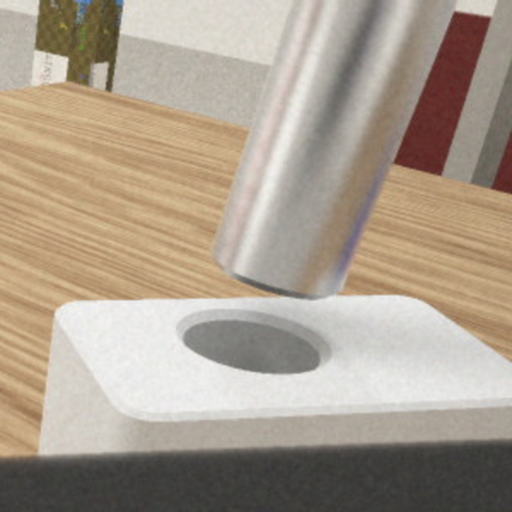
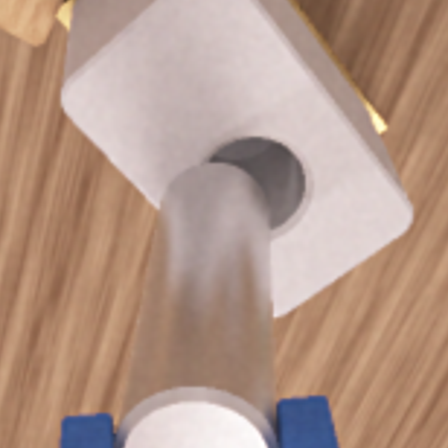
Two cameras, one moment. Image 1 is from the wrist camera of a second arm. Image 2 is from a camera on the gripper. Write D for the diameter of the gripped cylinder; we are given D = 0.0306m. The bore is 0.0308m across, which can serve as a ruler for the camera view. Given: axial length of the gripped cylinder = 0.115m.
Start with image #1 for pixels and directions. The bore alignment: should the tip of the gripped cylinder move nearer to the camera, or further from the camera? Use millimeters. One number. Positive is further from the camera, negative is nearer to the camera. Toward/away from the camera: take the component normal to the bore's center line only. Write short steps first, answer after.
Image #1: tip at (272, 277), bore at (252, 339)
Image #2: tip at (214, 213), bore at (253, 191)
Let g be the gap along the axis, d the offset away from image #1's camera, and s the offset to the right in image #1
s ≈ 1.1 mm
In image #1 it looks 14.6 mm out along the axis: 0.92 g + 0.38 d = 14.6
In image #2 it looks -11.9 mm across the axis (right is positive): -1.0 d + 0.06 s = -11.9
Solving: g = 10.9 mm, d = 12.0 mm
=> -12.0
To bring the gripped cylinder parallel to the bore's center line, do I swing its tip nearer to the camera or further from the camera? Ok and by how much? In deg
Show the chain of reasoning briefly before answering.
If it were straight, the gripped cylinder would be seen about 71° from end-on
It's seen about 76° from end-on
Its back end leans 76 - 71 = 5° further from the camera, so its tip points nearer to the camera
=> 5 degrees further
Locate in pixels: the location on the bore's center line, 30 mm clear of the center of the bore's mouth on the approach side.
(283, 208)
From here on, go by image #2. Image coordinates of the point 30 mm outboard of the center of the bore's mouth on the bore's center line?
(264, 244)
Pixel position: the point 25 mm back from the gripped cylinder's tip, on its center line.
(211, 251)
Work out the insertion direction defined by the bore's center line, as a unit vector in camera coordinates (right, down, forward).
[-0.07, -0.66, 0.75]
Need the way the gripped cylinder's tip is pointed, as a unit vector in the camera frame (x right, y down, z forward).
[0.03, -0.58, 0.81]
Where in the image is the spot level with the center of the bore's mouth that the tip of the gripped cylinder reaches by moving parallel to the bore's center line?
(211, 194)
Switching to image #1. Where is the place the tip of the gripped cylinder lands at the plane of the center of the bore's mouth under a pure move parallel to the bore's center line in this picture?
(262, 321)
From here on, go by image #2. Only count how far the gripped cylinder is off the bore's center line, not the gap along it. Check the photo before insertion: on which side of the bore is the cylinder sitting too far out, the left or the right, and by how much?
The left, 11.9 mm
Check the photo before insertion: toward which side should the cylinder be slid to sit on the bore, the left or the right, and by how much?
The right, 11.9 mm
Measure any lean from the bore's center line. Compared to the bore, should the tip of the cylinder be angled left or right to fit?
Left.
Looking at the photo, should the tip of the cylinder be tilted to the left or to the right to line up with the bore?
To the left.
